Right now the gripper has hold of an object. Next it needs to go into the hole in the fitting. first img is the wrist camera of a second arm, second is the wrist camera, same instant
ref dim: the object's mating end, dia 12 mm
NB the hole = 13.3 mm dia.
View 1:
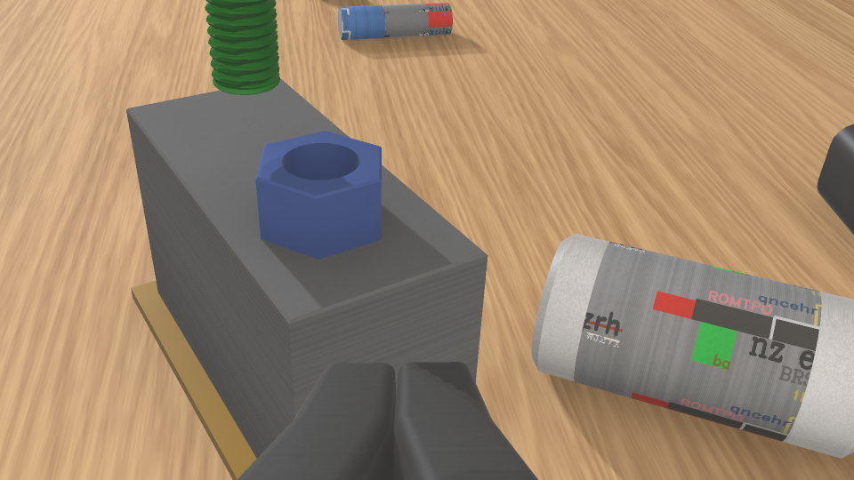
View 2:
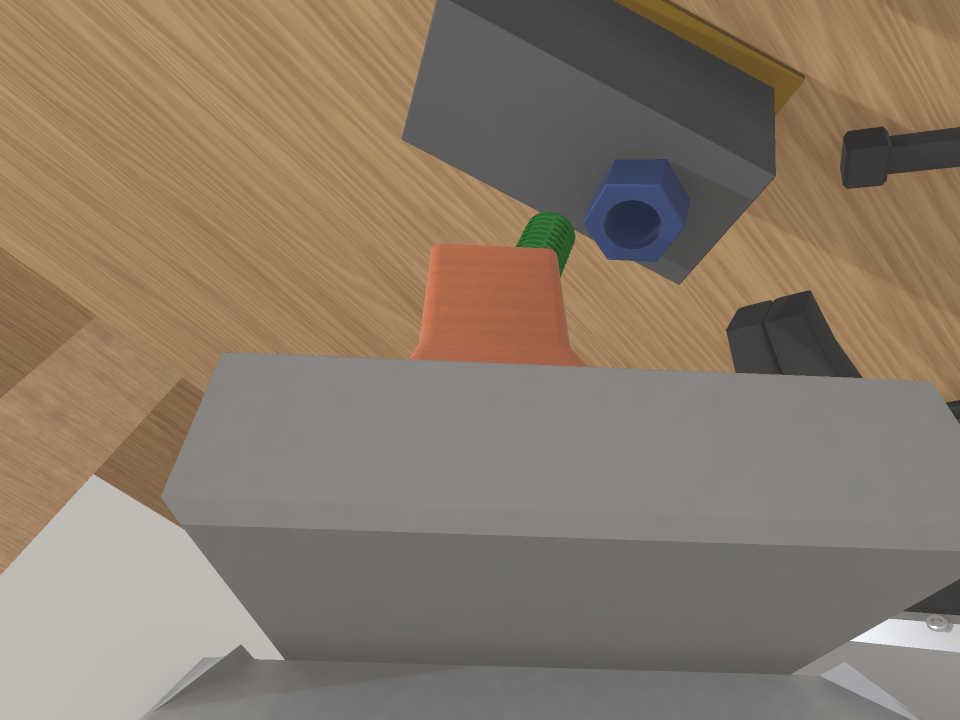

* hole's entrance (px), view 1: [320, 160]
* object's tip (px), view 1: [246, 82]
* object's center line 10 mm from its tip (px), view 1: [242, 26]
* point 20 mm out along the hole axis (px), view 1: [316, 49]
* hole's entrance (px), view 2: [632, 225]
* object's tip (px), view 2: [550, 233]
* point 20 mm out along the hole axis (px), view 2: [617, 276]
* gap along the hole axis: 9.2 mm
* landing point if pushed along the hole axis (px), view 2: [559, 212]
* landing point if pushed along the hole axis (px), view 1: [250, 130]

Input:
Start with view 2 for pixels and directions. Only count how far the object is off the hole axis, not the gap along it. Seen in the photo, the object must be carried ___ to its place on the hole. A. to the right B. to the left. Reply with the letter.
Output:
A

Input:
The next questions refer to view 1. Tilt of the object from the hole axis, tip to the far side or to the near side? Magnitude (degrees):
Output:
1° to the near side

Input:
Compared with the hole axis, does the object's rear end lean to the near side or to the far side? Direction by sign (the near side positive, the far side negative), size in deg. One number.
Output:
-1
